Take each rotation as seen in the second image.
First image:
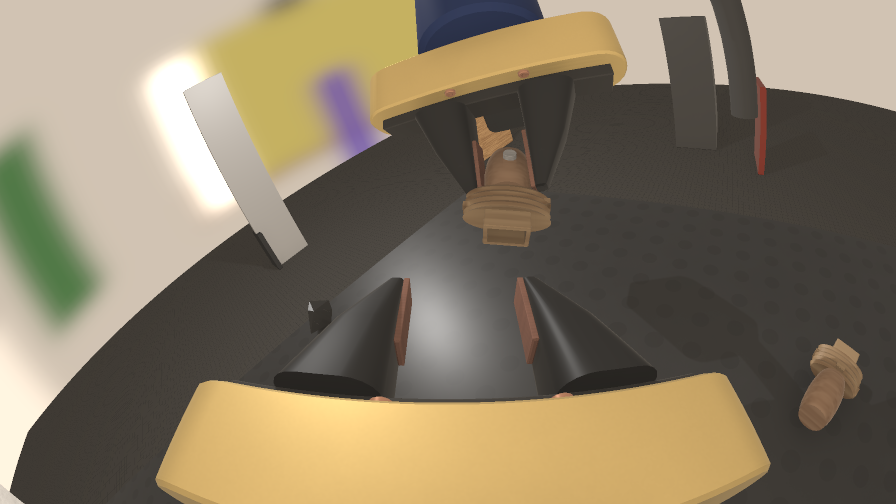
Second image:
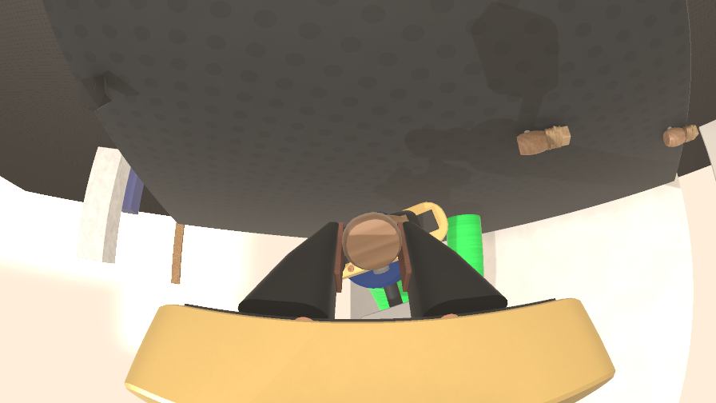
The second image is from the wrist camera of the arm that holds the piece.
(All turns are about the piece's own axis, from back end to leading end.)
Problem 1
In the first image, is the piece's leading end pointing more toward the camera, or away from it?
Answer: toward

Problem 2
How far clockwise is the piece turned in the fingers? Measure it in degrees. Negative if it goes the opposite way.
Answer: -18.3

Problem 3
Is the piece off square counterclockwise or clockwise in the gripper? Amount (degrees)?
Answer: 18.3° counterclockwise
